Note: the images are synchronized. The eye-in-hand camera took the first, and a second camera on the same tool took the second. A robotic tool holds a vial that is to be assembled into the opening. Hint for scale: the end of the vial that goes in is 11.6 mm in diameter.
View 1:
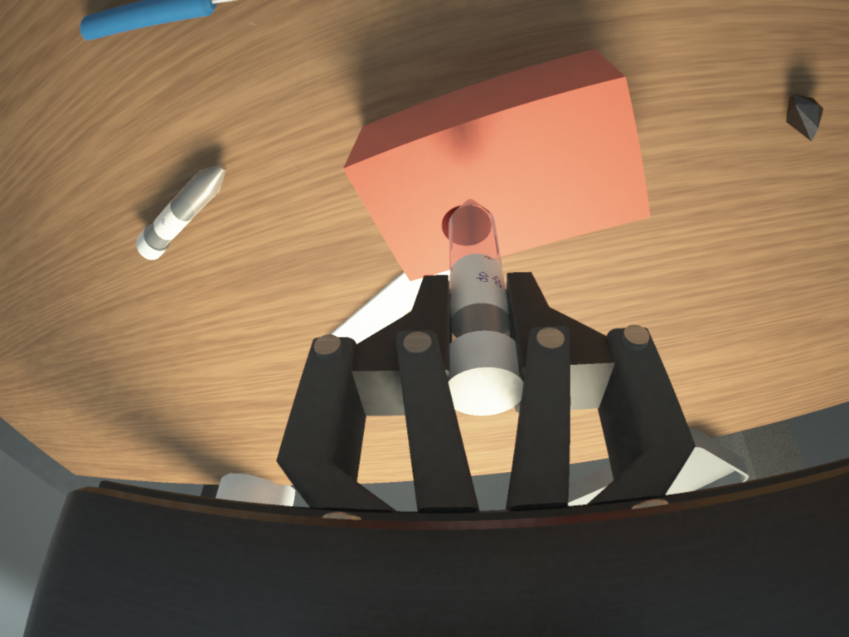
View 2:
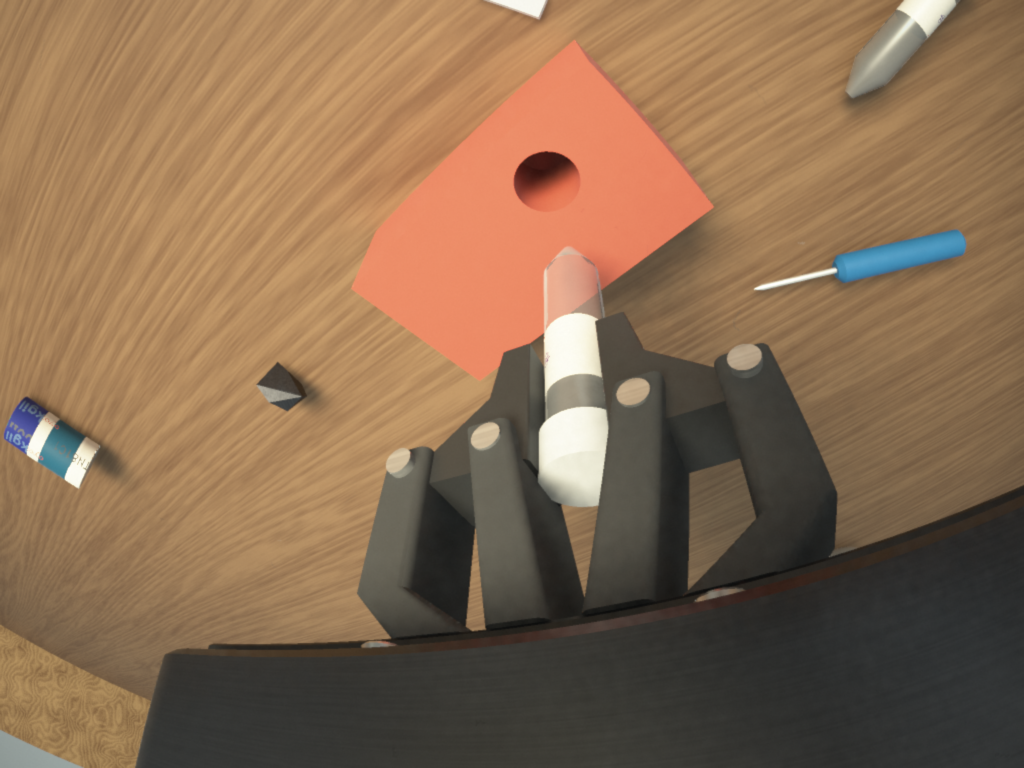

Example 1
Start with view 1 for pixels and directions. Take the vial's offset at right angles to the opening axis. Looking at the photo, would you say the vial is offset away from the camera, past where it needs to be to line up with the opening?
No

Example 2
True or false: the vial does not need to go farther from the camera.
False

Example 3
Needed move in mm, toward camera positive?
-14 mm

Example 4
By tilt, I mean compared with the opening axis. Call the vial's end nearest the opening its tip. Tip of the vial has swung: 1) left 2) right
1

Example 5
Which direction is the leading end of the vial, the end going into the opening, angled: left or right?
left

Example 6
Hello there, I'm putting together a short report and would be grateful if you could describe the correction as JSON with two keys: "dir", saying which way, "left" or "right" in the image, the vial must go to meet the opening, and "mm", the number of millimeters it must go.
{"dir": "left", "mm": 1}
